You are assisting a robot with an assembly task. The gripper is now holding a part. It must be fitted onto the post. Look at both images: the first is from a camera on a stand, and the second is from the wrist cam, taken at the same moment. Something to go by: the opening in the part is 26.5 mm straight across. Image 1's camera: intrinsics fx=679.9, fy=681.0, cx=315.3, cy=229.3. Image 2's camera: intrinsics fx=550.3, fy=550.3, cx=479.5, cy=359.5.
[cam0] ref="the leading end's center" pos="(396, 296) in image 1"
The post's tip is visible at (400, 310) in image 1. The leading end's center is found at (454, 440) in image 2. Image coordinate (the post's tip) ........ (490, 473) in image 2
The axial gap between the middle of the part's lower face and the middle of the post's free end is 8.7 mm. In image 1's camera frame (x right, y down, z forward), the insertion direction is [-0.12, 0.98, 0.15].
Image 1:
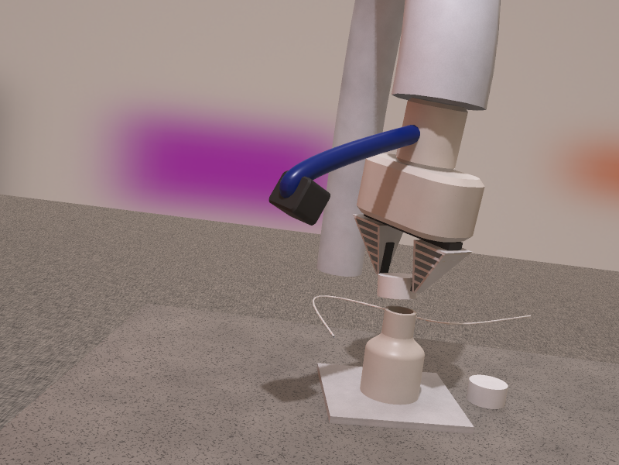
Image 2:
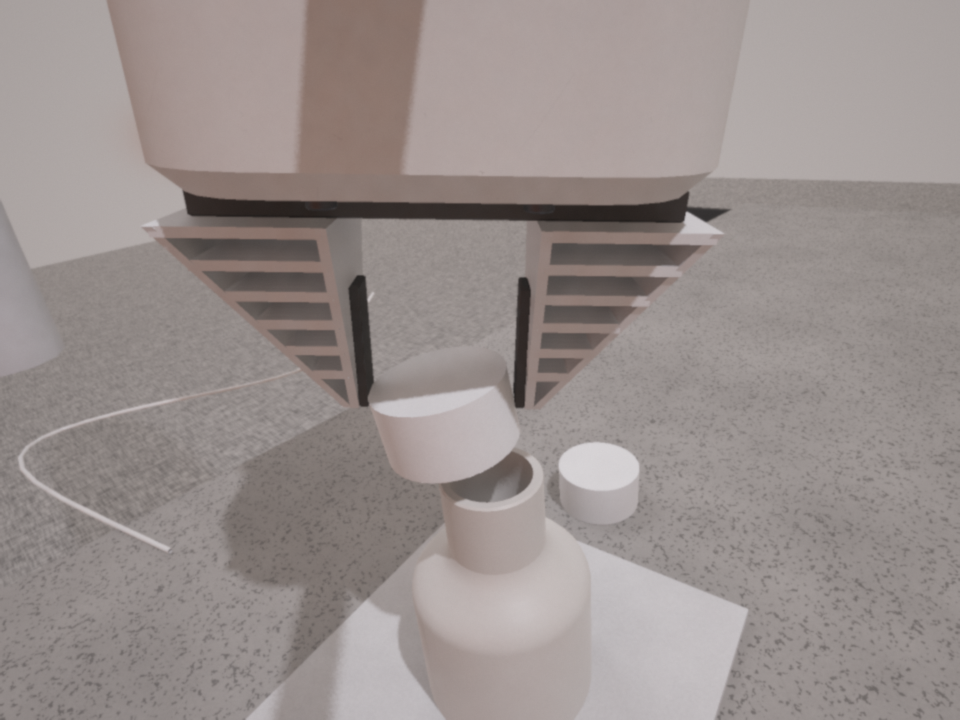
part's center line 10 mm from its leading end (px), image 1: (397, 283)
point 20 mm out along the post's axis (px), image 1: (404, 285)
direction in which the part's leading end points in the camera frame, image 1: [-0.04, 1.00, 0.06]
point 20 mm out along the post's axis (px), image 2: (483, 400)
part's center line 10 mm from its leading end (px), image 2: (444, 404)
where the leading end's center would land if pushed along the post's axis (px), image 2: (458, 470)
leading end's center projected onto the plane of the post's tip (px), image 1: (395, 307)

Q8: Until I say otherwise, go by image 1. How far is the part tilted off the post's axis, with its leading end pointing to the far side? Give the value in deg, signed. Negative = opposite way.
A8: -5

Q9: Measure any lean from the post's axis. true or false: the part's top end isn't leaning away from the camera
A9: false

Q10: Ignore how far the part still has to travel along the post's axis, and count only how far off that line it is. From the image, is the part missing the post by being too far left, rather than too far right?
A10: Yes

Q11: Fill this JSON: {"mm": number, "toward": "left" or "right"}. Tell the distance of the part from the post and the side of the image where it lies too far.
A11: {"mm": 4, "toward": "left"}

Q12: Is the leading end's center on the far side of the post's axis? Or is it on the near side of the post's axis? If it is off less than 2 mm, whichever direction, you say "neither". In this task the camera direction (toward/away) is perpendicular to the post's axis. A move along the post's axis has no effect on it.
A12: far side

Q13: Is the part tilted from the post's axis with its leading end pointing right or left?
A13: right

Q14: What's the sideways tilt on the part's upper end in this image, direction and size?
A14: Left, 5°
